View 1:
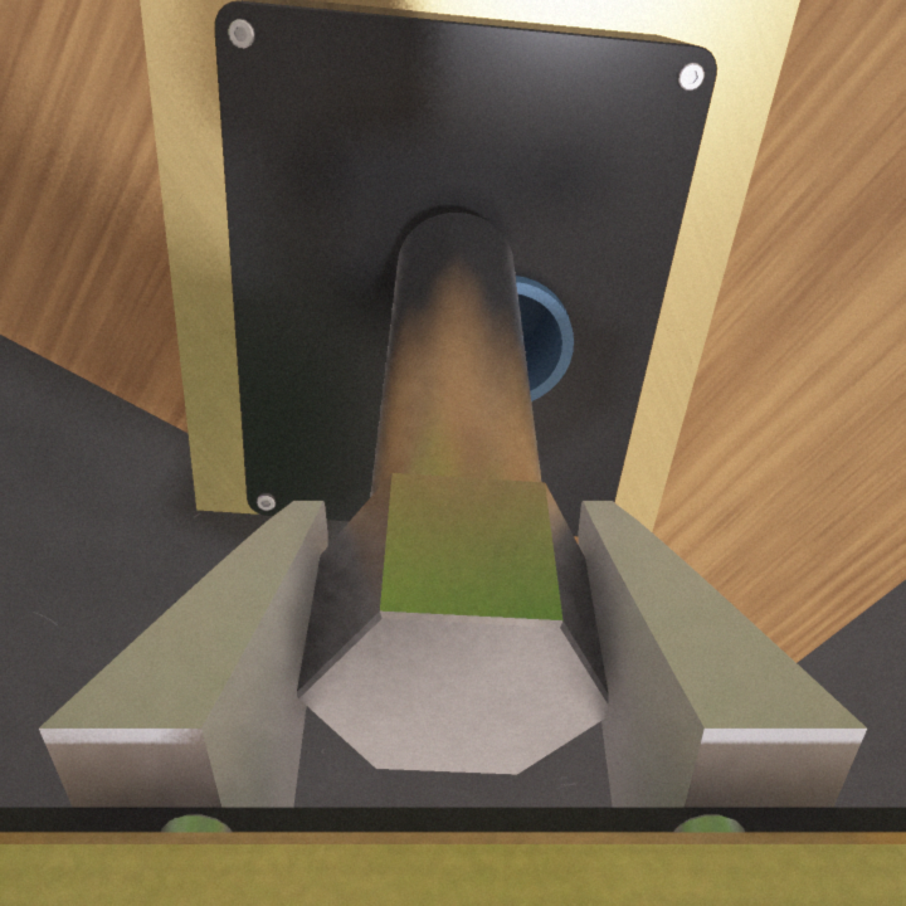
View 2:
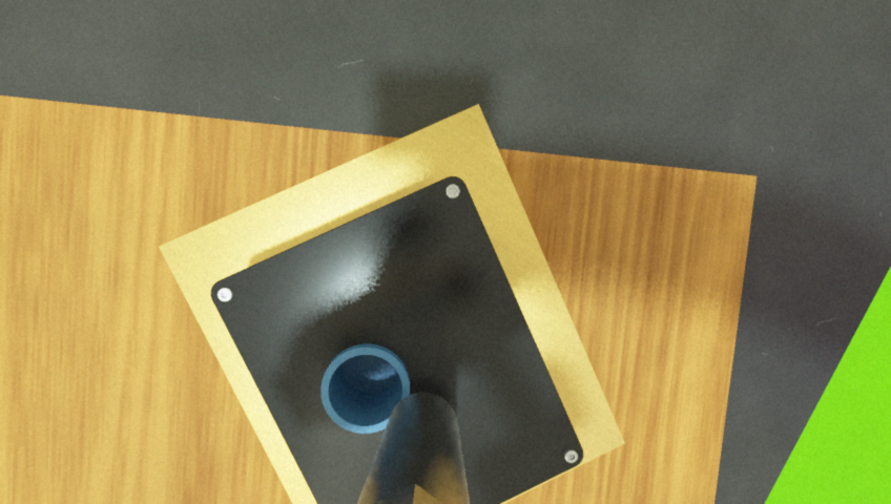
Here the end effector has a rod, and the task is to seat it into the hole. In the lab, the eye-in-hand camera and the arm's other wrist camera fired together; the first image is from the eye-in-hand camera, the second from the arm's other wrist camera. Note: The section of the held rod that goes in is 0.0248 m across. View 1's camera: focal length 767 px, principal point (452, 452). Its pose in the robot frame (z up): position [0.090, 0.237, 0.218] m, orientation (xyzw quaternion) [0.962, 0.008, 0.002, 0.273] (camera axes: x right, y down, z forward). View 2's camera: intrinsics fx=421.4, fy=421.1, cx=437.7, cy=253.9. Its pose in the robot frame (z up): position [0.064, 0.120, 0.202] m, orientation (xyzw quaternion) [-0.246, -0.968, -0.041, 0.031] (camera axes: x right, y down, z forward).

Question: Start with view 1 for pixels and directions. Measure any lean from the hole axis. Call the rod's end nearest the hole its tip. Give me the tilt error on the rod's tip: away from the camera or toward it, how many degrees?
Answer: Toward the camera, 9°
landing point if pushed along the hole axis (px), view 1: (455, 259)
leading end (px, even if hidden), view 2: (423, 426)
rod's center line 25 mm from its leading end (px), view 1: (455, 325)
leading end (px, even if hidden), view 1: (455, 263)
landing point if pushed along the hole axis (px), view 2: (422, 422)
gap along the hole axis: 3.3 mm
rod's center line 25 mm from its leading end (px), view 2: (420, 454)
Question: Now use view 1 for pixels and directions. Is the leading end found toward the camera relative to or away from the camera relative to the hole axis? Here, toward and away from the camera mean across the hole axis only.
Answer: toward
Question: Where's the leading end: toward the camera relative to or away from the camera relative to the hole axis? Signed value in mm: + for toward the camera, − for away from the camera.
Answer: 21.9
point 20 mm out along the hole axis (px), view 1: (511, 385)
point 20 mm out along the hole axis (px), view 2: (359, 415)
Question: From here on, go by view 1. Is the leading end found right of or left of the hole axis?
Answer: left
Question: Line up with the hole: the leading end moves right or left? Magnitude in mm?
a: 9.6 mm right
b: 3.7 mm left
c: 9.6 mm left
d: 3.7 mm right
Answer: a
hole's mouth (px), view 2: (365, 390)
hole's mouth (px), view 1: (505, 347)
